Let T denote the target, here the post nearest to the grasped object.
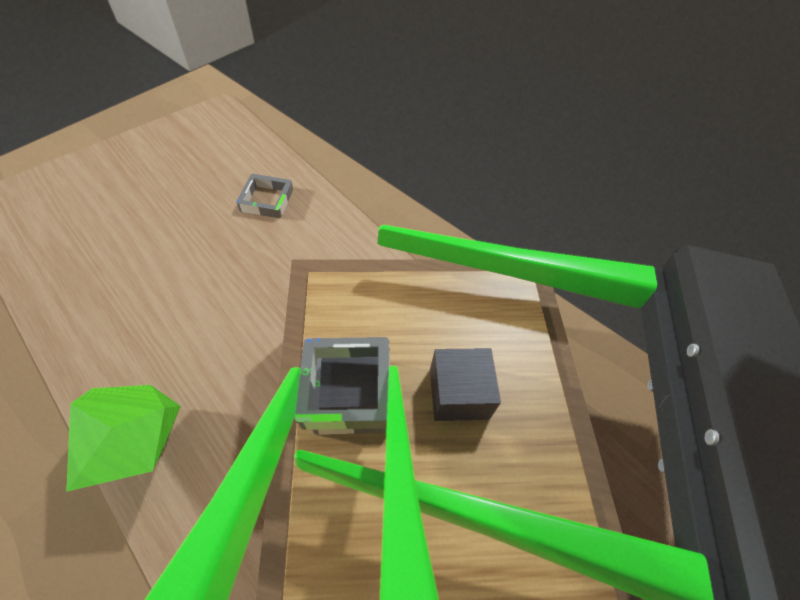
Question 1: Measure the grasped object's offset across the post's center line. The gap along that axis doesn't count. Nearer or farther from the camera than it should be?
nearer

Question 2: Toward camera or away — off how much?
6 mm toward the camera.

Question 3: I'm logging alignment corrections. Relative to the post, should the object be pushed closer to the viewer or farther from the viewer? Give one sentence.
It should be pushed farther from the viewer.

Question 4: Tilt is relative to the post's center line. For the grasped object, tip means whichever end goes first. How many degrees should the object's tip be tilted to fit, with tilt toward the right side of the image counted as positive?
-4°

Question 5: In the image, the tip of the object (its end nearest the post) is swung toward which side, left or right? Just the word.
right

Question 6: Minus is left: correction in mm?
2 mm

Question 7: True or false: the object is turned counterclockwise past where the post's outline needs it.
False
